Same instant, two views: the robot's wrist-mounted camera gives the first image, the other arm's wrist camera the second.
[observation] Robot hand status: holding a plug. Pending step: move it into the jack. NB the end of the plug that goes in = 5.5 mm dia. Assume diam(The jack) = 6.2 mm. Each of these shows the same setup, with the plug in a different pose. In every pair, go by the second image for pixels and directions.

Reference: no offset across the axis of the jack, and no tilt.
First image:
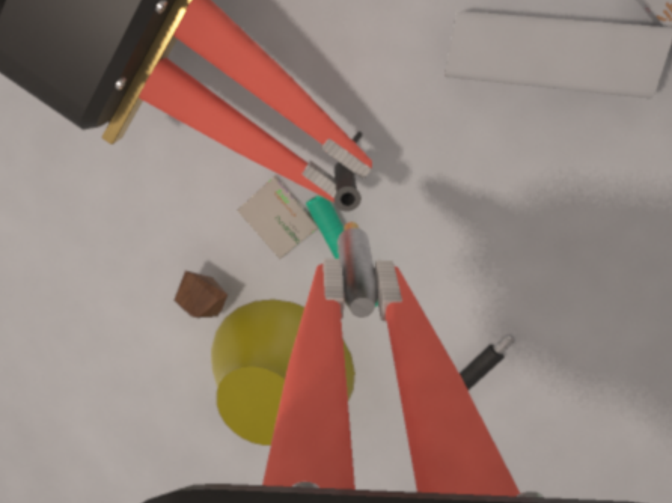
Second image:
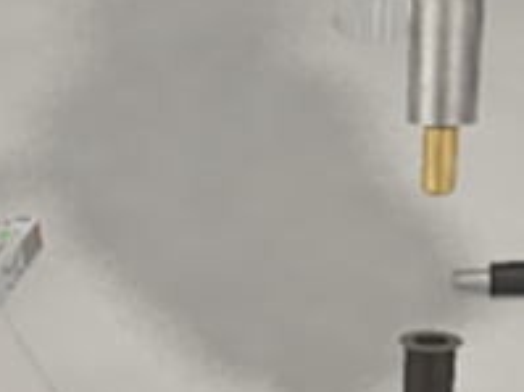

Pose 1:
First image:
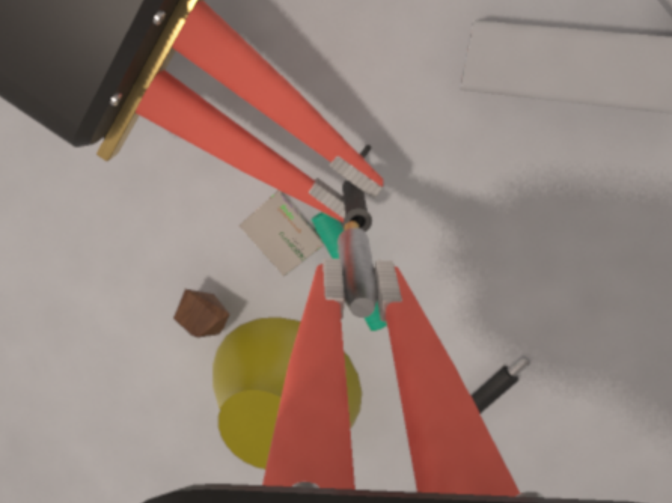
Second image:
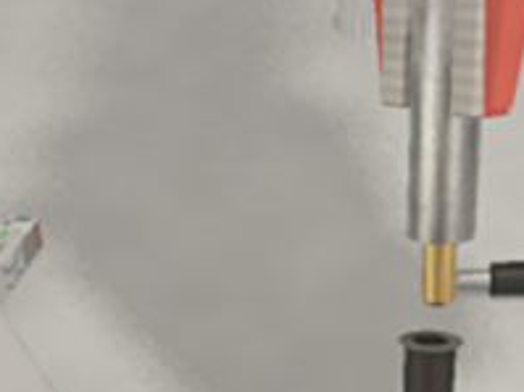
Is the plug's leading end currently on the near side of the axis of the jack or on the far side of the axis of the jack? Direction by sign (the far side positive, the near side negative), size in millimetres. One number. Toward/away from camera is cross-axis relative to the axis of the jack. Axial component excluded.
-3.3
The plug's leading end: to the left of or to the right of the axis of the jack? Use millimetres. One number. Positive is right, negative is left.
0.8
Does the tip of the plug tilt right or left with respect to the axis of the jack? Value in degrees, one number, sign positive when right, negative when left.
0.4
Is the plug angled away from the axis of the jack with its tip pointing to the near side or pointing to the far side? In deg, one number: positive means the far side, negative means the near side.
0.6
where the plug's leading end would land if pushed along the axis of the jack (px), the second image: [435, 347]

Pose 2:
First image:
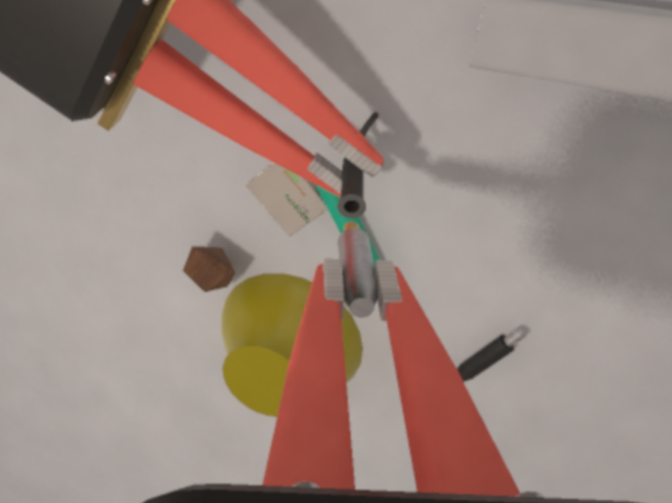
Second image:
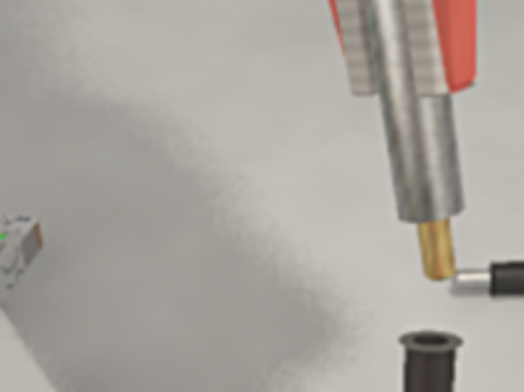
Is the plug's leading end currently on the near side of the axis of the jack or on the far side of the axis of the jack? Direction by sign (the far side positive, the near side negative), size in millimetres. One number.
1.3
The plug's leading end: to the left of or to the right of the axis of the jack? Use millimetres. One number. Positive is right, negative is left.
1.1
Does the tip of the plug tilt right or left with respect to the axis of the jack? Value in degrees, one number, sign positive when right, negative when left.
10.5
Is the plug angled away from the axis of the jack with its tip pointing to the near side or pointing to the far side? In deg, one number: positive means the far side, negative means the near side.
3.8
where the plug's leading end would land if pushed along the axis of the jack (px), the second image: [437, 338]

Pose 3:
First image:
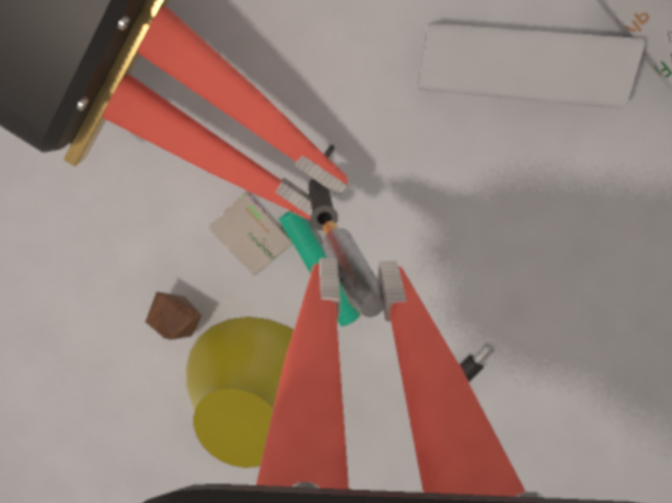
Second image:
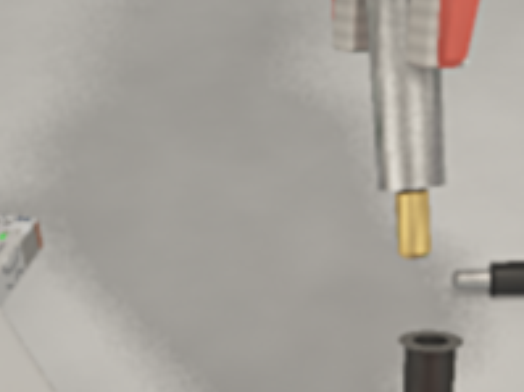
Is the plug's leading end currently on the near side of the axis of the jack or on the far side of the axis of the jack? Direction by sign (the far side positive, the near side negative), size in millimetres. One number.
-2.2
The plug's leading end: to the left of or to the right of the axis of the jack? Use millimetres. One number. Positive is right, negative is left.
-3.2
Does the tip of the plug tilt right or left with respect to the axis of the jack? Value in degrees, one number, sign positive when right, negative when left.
5.3
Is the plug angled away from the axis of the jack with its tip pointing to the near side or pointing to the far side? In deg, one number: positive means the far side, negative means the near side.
-6.9
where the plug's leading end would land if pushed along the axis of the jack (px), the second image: [411, 344]
